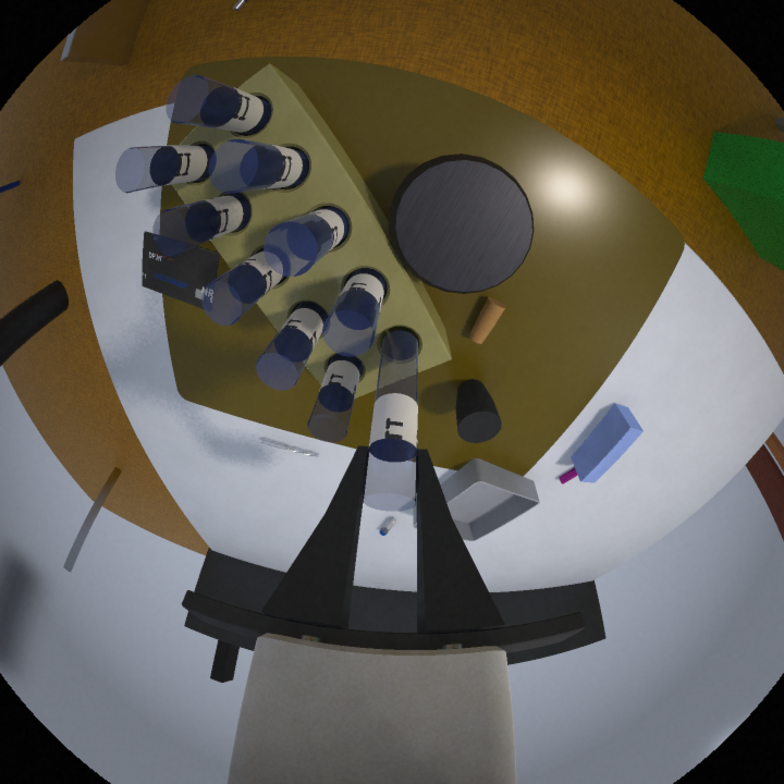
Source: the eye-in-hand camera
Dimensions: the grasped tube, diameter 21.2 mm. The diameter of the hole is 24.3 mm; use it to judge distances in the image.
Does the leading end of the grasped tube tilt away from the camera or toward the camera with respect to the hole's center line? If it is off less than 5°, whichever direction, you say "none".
toward
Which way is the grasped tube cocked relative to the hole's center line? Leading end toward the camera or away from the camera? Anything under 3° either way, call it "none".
toward
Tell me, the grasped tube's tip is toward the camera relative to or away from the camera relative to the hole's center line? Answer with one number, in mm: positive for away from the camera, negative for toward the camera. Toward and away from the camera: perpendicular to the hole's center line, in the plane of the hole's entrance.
-2
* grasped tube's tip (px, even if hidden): (400, 343)
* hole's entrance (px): (399, 345)
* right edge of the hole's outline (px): (419, 346)
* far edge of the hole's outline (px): (398, 361)
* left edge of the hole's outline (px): (379, 344)
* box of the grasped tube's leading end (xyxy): [384, 330, 416, 355]
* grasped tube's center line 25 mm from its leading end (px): (398, 373)
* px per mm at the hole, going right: 1.7
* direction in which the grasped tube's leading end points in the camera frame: [0.06, -0.75, 0.66]
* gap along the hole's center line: 2 mm
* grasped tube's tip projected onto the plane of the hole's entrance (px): (400, 342)
